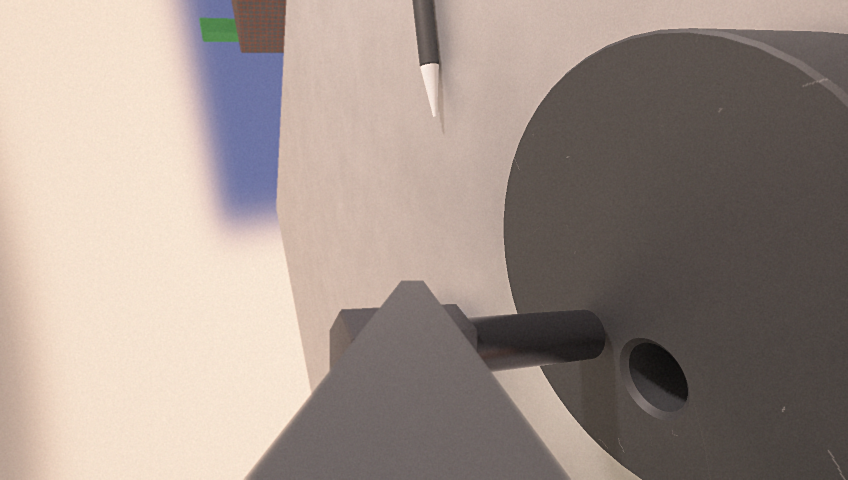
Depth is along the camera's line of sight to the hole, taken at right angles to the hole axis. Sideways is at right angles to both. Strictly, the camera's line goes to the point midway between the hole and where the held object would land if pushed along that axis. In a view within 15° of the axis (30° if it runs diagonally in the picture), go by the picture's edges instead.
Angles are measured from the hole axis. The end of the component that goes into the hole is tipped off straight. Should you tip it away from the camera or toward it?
toward

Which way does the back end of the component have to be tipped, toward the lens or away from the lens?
Away from the lens

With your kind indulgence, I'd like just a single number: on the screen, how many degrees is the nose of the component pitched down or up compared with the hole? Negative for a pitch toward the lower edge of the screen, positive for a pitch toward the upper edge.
-7°

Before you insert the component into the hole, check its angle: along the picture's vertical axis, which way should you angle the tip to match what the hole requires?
Up

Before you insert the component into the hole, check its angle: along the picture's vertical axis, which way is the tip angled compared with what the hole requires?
Down

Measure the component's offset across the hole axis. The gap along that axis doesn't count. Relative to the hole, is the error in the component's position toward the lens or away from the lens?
Away from the lens

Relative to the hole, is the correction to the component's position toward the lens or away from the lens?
Toward the lens

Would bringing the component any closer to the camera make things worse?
No

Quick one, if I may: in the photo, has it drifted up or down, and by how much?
Up, 15 mm

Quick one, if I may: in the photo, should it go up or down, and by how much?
Down, 15 mm
